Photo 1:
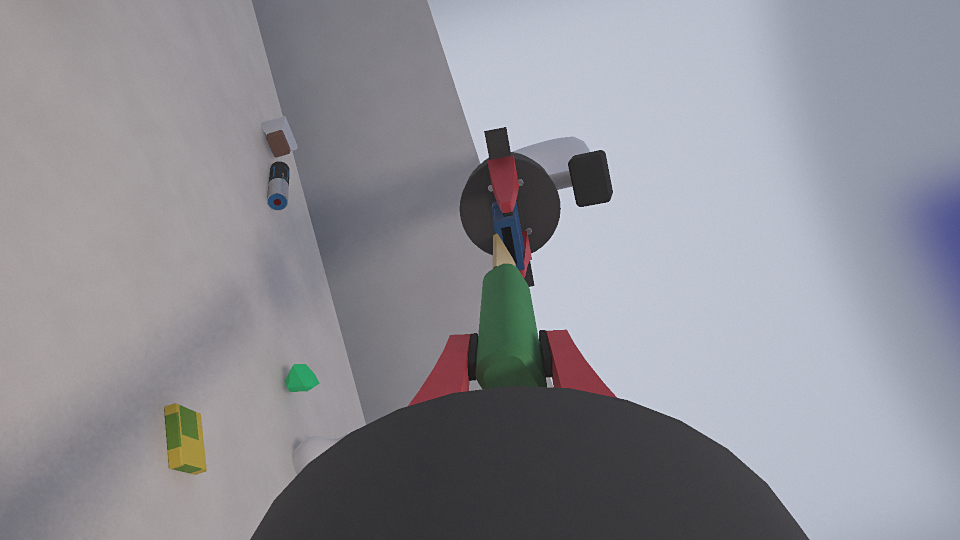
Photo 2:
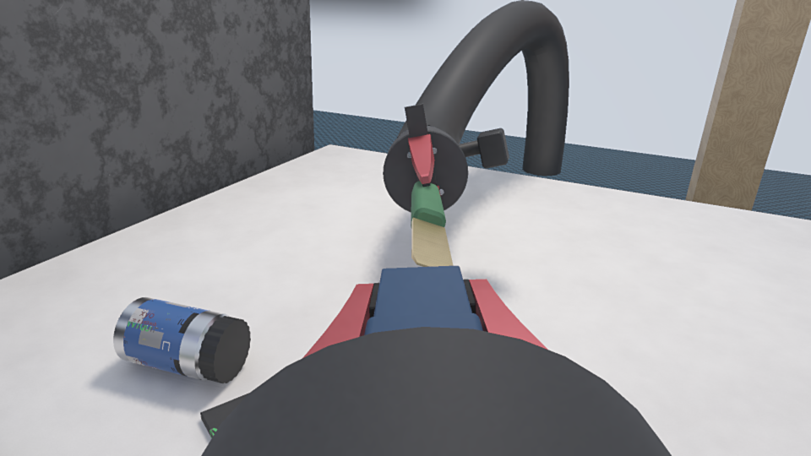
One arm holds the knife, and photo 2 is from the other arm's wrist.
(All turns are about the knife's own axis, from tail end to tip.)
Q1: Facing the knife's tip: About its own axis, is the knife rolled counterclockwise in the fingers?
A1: No
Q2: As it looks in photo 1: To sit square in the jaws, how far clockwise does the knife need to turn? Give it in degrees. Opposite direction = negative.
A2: 28.2
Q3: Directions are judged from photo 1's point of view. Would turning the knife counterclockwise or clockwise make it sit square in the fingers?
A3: Clockwise
